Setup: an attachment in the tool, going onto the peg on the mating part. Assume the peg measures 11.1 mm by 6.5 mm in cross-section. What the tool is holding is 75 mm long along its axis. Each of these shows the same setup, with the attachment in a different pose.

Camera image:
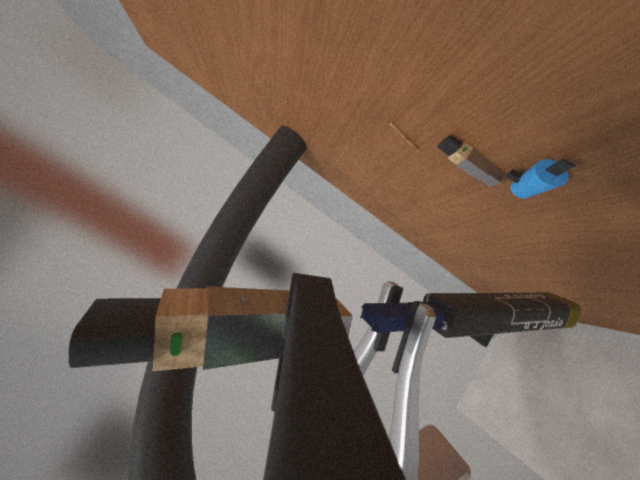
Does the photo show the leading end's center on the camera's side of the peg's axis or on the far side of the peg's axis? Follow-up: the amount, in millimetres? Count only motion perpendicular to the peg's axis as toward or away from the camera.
0.0 mm

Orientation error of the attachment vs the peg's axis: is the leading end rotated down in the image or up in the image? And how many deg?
0 deg

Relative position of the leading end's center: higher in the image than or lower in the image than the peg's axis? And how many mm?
0.0 mm

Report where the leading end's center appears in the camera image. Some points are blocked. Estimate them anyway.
x=339, y=318

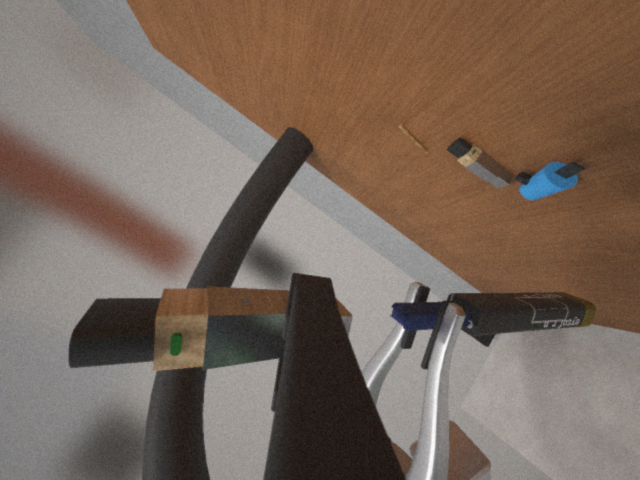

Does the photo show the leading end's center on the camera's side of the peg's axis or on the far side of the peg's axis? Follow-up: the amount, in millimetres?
Camera's side, 0.1 mm

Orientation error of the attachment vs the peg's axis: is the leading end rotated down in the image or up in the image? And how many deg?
0 deg

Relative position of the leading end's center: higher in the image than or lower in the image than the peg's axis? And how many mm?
0.0 mm

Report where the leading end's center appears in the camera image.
x=339, y=318

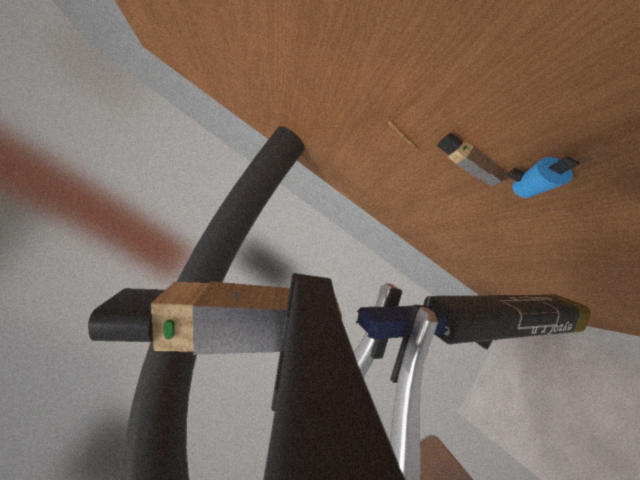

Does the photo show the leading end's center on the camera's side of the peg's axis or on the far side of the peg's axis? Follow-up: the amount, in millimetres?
Far side, 3.0 mm

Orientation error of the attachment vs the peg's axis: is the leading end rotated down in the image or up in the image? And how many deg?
Down, 4 deg

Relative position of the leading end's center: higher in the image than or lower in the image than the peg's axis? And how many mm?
Higher, 1.6 mm

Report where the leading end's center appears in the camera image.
x=337, y=319
